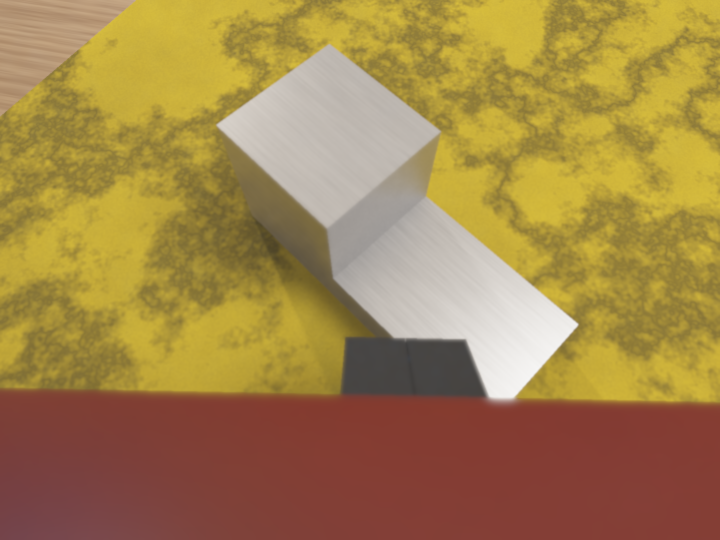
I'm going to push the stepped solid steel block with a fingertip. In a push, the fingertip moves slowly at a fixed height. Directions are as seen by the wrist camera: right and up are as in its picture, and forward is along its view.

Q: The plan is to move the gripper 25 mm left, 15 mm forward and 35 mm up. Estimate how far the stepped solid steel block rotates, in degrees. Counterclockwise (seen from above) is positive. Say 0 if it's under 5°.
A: -16

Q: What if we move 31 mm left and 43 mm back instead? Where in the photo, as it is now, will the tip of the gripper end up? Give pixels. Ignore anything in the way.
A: [219, 416]

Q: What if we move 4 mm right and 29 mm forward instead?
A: [411, 345]

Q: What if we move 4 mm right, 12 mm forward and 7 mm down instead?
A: [415, 382]
